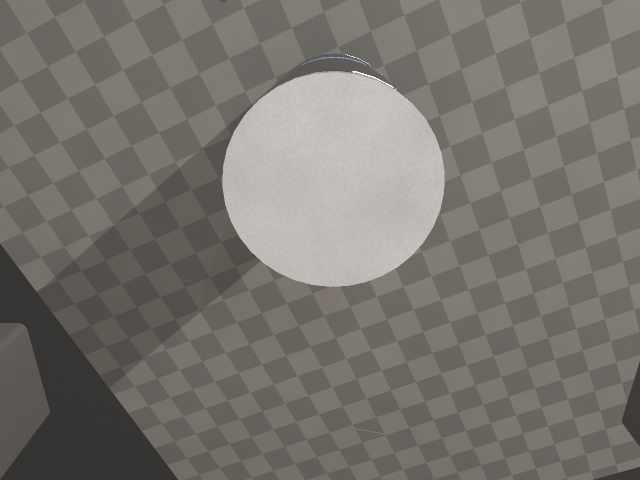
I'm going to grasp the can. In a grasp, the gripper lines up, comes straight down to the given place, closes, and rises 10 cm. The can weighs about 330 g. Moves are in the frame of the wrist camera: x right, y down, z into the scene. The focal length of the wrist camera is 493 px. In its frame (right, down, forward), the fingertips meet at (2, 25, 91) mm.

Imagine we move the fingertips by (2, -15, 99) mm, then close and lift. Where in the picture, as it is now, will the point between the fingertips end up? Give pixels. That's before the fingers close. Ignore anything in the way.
(331, 266)

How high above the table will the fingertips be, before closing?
93 mm

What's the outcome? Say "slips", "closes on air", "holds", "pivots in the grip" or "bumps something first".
slips

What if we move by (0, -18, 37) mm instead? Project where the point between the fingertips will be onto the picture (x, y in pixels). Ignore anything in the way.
(328, 264)
